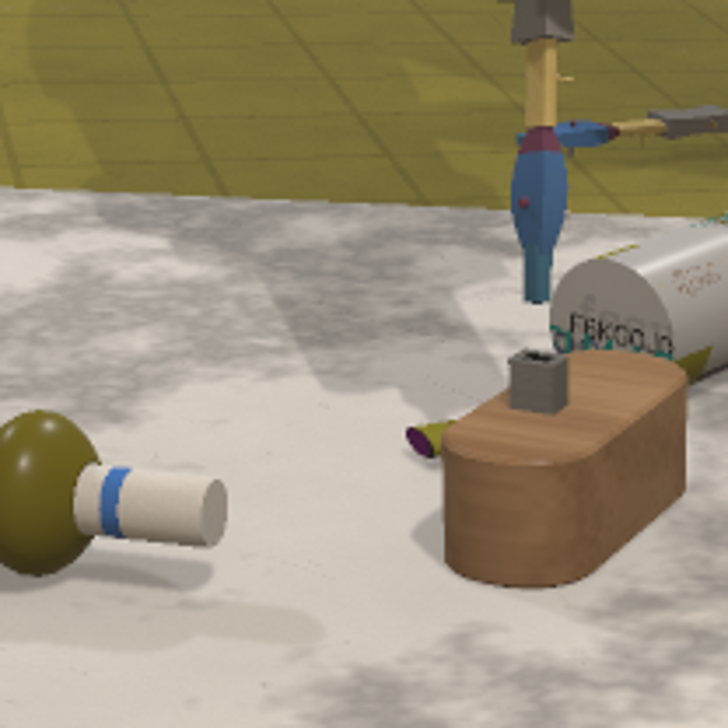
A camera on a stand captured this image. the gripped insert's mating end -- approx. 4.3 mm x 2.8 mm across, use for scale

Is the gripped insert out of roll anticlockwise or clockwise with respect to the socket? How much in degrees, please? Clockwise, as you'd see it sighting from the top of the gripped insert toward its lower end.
Can't tell exactly from this view: probably between 52 degrees clockwise and 8 degrees anticlockwise. I'd look again from closer, or from another side.
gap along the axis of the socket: 10 mm
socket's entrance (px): (538, 357)
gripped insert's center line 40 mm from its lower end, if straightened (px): (534, 54)
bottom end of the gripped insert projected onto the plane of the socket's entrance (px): (537, 364)
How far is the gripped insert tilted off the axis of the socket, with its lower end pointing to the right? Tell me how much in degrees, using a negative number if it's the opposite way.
-2
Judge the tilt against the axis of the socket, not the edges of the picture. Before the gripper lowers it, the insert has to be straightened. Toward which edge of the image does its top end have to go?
Left
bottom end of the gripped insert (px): (536, 302)
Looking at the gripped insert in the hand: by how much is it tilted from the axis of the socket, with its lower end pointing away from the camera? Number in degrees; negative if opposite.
-21
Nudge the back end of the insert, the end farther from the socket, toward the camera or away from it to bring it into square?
Toward the camera
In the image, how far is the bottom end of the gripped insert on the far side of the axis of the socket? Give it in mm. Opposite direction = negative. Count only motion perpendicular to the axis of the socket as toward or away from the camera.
-4
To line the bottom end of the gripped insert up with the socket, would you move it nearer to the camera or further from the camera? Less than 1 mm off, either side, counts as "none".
further
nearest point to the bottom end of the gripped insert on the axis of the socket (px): (537, 296)
